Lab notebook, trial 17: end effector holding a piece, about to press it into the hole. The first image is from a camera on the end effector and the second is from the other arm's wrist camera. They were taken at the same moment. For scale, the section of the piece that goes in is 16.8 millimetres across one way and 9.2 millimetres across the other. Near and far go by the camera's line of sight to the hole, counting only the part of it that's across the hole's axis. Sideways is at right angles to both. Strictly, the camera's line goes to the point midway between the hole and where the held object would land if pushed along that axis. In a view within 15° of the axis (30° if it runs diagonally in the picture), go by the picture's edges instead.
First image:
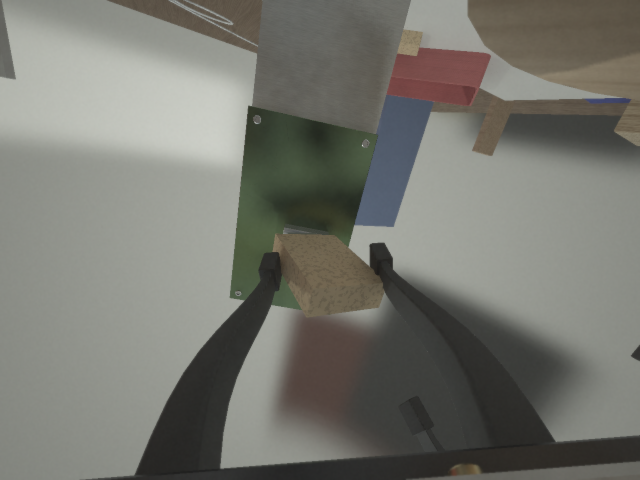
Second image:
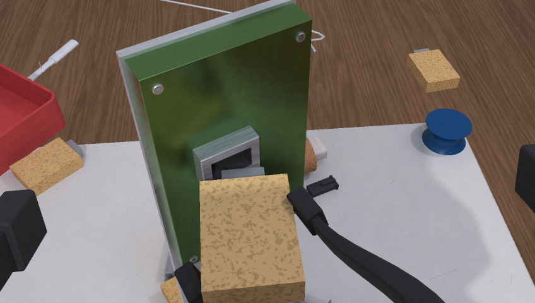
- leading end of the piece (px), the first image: [300, 240]
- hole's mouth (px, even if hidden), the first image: [303, 246]
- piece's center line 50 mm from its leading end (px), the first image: [344, 293]
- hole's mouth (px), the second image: [232, 164]
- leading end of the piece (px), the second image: [243, 175]
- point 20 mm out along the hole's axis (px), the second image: [257, 198]
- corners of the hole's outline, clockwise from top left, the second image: [211, 164], [250, 147], [251, 164], [213, 181]
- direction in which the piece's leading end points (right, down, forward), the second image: [-0.10, -0.71, 0.70]
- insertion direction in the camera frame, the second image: [-0.51, -0.62, 0.60]
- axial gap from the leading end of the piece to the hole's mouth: 4 mm
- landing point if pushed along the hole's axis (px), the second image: [238, 170]
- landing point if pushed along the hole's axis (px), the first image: [300, 237]
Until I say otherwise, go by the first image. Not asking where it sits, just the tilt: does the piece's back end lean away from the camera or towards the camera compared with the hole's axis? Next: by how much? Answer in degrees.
away, 2 degrees
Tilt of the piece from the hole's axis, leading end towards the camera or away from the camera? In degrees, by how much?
towards, 2 degrees
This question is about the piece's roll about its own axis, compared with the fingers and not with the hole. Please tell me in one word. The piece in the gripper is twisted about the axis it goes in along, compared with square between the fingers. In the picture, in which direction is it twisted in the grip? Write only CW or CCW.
CW
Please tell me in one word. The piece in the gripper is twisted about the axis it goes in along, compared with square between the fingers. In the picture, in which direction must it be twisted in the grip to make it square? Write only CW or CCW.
CCW
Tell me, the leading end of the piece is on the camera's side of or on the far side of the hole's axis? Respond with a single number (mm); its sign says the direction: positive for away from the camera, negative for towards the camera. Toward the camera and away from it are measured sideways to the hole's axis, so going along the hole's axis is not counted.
-5
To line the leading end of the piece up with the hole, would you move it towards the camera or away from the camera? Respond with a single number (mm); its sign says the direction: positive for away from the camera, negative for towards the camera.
5
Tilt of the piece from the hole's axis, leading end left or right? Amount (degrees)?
left, 25 degrees
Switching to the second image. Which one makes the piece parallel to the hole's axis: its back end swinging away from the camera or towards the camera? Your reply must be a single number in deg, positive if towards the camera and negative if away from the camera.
-10
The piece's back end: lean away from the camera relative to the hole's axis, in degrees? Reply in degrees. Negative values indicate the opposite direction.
-10
